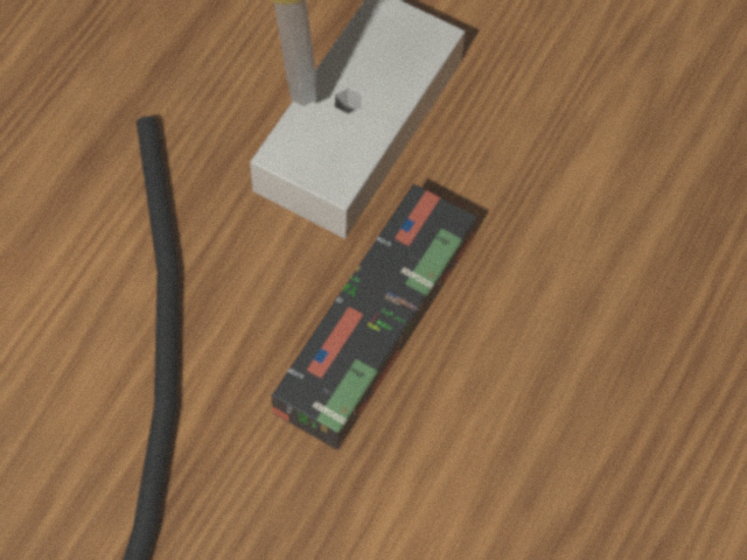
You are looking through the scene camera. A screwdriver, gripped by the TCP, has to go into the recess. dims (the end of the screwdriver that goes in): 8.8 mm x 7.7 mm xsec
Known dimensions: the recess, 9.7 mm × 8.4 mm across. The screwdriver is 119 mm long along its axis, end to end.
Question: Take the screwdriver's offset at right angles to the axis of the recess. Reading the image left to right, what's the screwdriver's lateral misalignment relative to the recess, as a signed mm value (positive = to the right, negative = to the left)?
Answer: -13.6 mm

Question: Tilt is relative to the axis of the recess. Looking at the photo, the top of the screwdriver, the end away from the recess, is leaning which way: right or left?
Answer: left

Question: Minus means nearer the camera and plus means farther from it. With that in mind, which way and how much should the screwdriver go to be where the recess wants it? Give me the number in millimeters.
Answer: +5.1 mm

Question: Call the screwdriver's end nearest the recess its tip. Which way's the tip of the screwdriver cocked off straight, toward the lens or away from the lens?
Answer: Away

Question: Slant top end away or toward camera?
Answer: away

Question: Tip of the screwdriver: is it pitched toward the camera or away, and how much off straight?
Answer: Away, 4°
